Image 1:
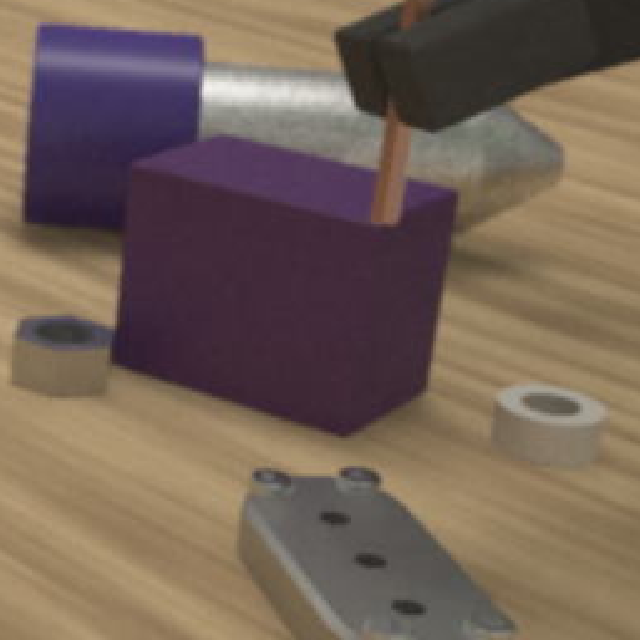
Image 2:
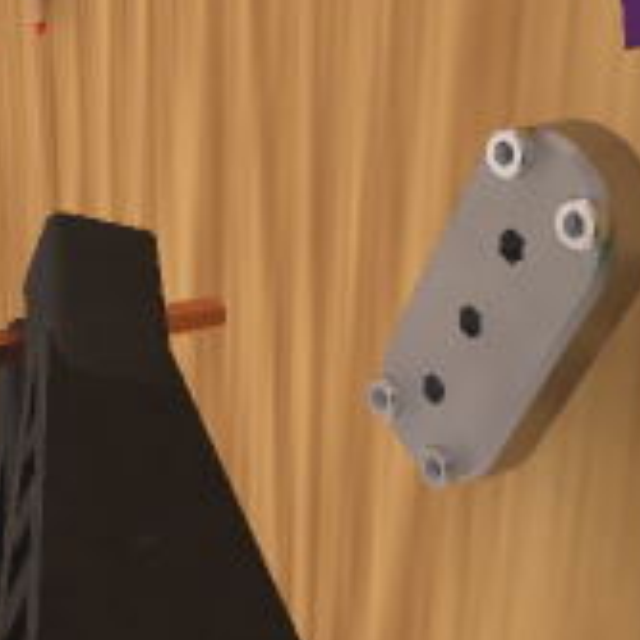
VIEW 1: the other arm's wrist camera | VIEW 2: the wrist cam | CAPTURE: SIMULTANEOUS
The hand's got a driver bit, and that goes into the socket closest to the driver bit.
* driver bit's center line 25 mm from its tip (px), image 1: (415, 26)
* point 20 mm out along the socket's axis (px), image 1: (354, 383)
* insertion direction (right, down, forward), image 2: [0.91, -0.19, 0.36]
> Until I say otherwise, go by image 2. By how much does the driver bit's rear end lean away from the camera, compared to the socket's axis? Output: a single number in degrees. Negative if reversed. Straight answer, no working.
-9
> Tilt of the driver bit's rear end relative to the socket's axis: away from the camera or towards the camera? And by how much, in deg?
towards, 9°
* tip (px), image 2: (217, 312)
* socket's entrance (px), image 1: (334, 518)
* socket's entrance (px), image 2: (511, 246)
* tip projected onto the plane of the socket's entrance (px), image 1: (339, 519)
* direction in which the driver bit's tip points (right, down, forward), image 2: [0.86, -0.14, 0.50]
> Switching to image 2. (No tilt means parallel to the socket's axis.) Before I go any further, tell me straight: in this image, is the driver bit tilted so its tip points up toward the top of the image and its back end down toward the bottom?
No
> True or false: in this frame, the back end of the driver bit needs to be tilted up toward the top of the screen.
False
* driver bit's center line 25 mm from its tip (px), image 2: (25, 344)
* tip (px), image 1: (383, 222)
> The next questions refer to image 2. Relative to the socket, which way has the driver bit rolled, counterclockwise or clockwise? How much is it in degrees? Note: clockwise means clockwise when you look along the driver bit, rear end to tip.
Can't tell exactly from this view: somewhere between 18° clockwise and 21° counterclockwise. I'd look again from closer, or from another side.
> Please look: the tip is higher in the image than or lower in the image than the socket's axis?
lower
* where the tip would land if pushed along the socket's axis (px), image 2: (512, 251)
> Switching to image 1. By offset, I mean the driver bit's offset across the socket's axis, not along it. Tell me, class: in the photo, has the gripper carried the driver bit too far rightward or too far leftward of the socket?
It has carried it too far rightward.
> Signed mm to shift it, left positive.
1 mm
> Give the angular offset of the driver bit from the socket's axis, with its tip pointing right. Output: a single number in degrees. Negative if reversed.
-1
